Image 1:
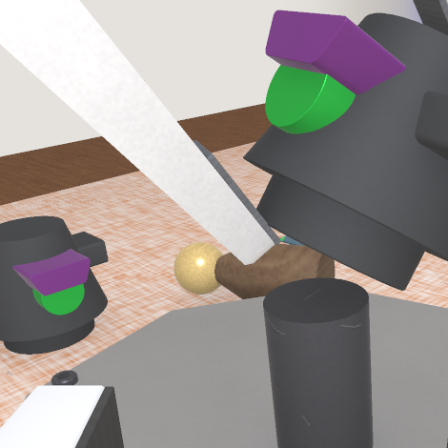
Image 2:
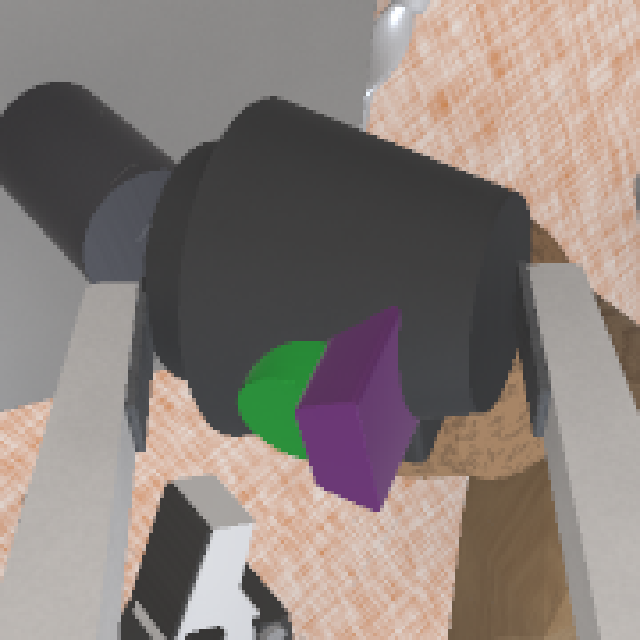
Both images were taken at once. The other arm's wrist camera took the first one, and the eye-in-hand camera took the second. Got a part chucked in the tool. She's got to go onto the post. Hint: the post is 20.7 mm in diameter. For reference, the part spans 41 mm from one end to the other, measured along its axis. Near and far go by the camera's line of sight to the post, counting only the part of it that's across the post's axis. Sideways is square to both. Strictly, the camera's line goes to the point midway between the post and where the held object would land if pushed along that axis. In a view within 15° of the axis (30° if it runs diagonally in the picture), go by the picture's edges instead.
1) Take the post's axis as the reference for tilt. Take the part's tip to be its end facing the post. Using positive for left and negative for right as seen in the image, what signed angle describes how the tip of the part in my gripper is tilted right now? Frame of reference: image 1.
30°
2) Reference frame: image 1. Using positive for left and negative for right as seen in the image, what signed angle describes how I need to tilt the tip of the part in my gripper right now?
-30°
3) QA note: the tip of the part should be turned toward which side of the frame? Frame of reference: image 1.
Right
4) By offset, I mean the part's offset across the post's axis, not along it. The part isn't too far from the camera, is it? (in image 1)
Yes, it is.
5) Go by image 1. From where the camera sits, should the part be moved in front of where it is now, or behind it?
in front
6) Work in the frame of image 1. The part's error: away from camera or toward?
Away from the camera.
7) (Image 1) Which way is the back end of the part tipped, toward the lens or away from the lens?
Away from the lens
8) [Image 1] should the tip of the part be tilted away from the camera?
yes
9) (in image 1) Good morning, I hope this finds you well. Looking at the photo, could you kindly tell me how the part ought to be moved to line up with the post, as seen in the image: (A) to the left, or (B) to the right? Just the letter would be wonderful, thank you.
A
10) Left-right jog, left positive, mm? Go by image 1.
3.0 mm
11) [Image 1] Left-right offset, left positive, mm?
-3.0 mm
